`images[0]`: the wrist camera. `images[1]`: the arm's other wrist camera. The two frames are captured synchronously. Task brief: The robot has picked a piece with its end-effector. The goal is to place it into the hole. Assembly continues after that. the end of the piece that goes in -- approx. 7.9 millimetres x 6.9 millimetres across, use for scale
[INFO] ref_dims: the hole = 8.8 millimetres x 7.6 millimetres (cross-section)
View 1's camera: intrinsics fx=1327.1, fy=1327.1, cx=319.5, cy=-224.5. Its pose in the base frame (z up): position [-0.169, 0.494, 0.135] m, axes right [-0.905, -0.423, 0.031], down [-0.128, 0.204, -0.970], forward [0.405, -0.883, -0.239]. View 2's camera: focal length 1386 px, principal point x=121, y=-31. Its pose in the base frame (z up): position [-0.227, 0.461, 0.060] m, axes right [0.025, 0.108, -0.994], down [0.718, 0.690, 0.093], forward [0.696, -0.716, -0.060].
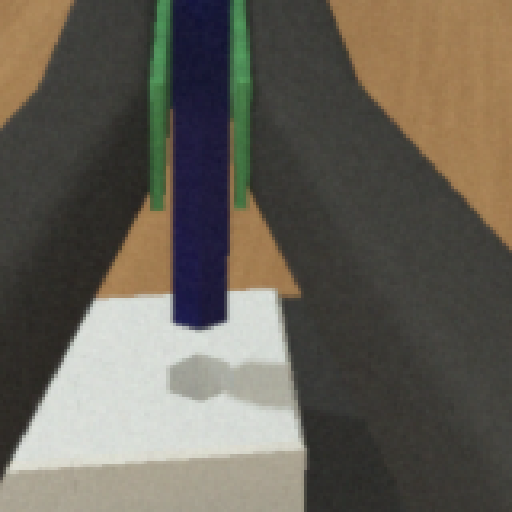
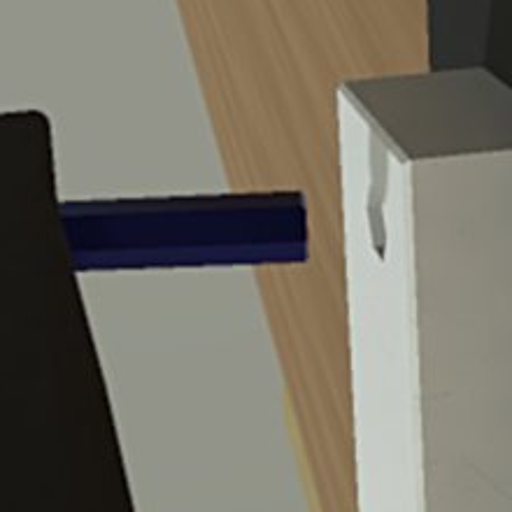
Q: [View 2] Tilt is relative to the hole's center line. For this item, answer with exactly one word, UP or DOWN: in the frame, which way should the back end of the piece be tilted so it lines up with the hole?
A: DOWN
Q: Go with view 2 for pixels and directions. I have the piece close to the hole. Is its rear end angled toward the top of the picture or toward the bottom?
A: Top
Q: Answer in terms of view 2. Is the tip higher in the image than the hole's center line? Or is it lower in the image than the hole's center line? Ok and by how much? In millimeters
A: 0 mm
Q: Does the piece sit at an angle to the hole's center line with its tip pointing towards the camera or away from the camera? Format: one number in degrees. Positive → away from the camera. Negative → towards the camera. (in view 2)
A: -8
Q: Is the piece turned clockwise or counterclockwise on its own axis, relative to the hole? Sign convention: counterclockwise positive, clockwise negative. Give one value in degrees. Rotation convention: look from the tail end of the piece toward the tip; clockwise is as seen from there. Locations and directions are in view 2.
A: -3
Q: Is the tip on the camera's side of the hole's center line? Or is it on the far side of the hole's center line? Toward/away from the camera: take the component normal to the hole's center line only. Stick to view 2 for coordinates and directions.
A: far side
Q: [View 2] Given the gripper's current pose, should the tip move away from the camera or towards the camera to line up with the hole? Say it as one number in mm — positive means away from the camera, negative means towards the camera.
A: -1
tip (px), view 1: x=200, y=317
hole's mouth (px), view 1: x=200, y=377
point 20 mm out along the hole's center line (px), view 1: x=201, y=229
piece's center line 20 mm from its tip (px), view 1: x=200, y=154
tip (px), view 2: x=306, y=226
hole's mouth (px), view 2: x=376, y=222
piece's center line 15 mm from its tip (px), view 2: x=171, y=231
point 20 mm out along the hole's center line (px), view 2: x=196, y=241
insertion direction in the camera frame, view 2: [0.99, -0.09, 0.06]
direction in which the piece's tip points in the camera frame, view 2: [0.99, -0.06, -0.09]
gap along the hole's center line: 8 mm
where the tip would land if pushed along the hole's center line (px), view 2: x=374, y=219
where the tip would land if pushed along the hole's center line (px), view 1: x=199, y=371
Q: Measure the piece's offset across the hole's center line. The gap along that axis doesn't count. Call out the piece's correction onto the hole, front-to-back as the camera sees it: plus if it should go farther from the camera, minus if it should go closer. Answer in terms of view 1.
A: -1 mm
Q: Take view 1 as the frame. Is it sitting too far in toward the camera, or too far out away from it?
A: Too far out away from it
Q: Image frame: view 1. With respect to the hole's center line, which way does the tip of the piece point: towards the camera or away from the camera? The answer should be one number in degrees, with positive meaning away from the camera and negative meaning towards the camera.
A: -9
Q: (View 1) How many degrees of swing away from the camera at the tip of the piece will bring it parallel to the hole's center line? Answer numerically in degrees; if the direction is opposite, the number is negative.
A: 9
